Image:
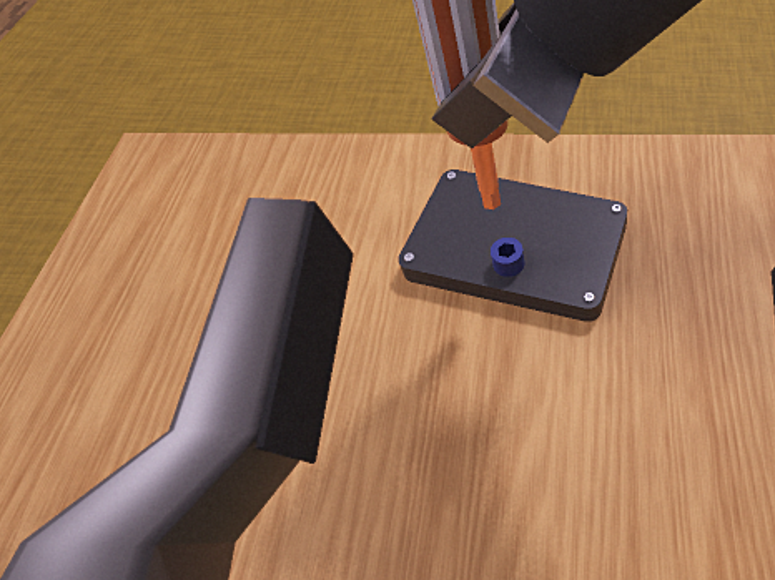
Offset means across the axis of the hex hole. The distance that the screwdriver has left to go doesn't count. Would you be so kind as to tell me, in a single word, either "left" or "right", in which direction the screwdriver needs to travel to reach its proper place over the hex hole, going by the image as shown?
right
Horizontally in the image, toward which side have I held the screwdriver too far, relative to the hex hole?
The left.
